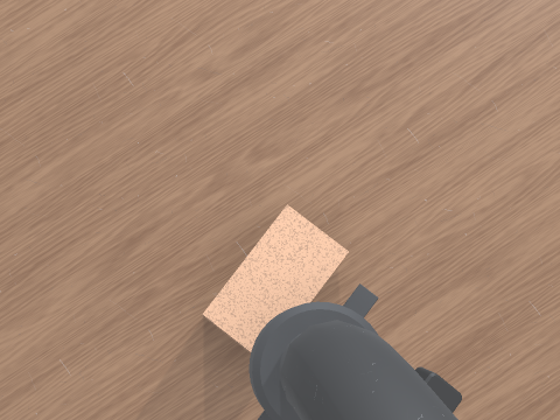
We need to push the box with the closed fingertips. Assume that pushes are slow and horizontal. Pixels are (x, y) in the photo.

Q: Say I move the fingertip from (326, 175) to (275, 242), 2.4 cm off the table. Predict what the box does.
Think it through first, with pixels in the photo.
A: In the photo, it goes mostly down.
The center of mass is at (273, 285).
The push's line passes left of the center of mass.
Pushing down, left of the center of mass, turns it counterclockwise.
Answer: It slides, and turns counterclockwise by about 15° (seen from above).
